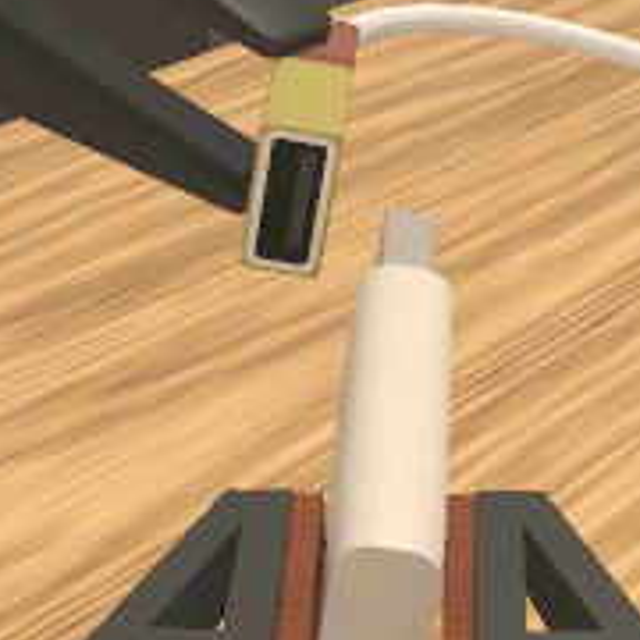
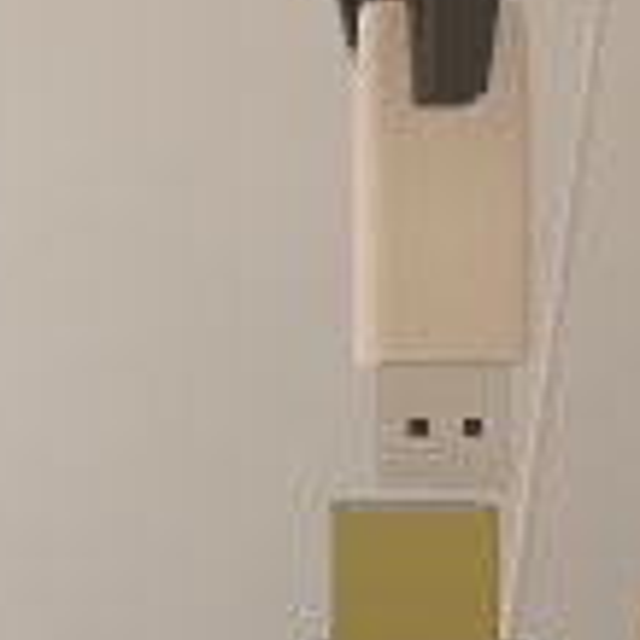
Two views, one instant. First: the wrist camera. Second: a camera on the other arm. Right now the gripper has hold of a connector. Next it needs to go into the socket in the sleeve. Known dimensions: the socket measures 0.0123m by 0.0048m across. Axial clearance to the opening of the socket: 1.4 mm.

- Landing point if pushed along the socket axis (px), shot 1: [401, 260]
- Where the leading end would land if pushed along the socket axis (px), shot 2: [442, 500]
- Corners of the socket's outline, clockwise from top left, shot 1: [272, 136], [328, 146], [307, 266], [253, 257]
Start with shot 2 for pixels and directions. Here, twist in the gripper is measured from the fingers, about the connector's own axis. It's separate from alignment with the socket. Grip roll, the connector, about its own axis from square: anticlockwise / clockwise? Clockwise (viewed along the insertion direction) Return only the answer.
Clockwise
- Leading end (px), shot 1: [400, 269]
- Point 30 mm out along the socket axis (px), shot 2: [410, 175]
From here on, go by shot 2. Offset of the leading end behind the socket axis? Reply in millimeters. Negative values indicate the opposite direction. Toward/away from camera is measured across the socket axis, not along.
11
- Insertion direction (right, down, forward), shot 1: [0.01, -0.49, 0.87]
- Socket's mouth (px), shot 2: [410, 505]
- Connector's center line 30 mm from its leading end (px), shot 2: [441, 180]
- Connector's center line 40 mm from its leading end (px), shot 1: [379, 571]
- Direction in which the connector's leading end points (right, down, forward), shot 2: [0.00, 1.00, -0.01]
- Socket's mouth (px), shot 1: [290, 202]
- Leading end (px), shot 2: [442, 486]
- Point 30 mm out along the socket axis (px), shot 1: [255, 408]
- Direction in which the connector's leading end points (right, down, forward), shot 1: [0.01, -0.49, 0.87]
